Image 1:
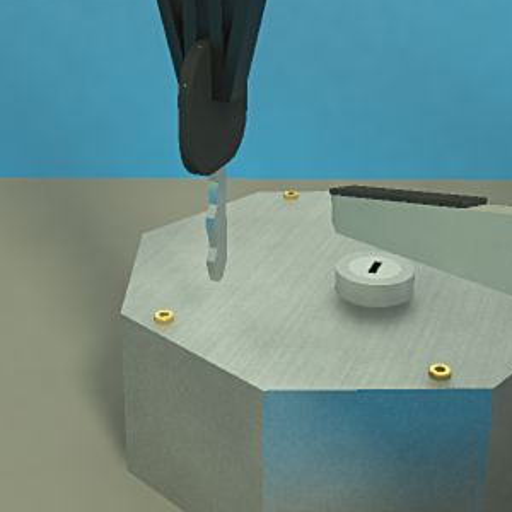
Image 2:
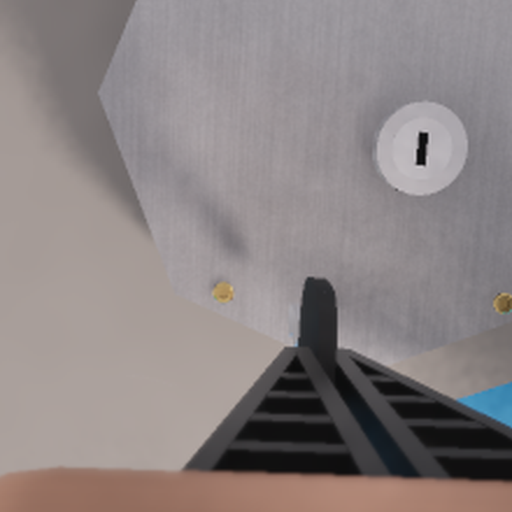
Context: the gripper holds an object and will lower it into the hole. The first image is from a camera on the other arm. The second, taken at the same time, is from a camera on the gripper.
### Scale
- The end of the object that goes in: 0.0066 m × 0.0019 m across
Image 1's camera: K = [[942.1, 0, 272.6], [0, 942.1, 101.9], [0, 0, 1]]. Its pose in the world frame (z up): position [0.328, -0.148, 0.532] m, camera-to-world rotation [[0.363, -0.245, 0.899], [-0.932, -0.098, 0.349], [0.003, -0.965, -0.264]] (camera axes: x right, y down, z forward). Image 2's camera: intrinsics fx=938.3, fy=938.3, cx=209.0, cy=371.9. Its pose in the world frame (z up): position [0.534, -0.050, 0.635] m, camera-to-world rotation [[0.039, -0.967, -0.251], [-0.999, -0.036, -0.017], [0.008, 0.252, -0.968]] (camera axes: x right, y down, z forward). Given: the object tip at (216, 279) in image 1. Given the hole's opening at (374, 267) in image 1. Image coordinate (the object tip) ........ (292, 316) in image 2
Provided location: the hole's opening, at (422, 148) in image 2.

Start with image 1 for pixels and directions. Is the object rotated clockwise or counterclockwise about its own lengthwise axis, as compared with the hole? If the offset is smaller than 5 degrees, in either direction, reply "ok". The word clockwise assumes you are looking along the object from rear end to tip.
ok
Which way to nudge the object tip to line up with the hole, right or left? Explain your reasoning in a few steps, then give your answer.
Tip at (216, 279), hole at (374, 267)
Gap along the axis ≈ 8.2 mm
Pushed straight in, it lands at (217, 313)
Its miss has a component of 156.7 px left
Scale that way ≈ 4.37 px/mm
Offset = 156.7 / 4.37 = 35.9 mm
Answer: right
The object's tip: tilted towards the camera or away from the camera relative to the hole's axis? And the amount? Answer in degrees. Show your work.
If it were straight, the object would be seen about 64° from end-on
It's seen about 64° from end-on
Its rear end leans 64 - 64 = 0°
Answer: 0 degrees
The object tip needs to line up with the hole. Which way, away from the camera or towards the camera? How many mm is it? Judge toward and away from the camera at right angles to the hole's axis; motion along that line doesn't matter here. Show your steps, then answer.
Image 1: tip at (216, 279), hole at (374, 267)
Image 2: tip at (292, 316), hole at (422, 148)
Let g be the gap along the axis, d the offset away from image 1's camera, and s the offset to the right in image 1
s ≈ -35.9 mm
In image 1 it looks -4.2 mm out along the axis: 0.91 g + 0.42 d + 0.04 s = -4.2
In image 2 it looks 36.2 mm across the axis (down is positive): -0.93 d - 0.38 s = 36.2
Solving: g = 8.2 mm, d = -24.3 mm
Answer: away, 24.3 mm
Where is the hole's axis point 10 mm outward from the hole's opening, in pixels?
(376, 228)
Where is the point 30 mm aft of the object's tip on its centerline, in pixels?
(215, 146)
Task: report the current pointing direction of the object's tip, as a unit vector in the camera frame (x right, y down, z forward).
[-0.01, 0.96, 0.27]
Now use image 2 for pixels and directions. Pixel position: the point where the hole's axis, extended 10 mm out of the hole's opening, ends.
(433, 150)
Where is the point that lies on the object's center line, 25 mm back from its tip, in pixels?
(305, 342)
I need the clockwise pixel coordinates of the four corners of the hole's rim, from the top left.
(418, 131), (428, 132), (425, 165), (415, 165)
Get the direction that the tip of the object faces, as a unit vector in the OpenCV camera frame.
[-0.01, -0.25, 0.97]
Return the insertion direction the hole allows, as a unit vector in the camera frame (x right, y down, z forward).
[-0.01, -0.25, 0.97]
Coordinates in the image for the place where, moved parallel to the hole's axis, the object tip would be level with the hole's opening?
(289, 309)
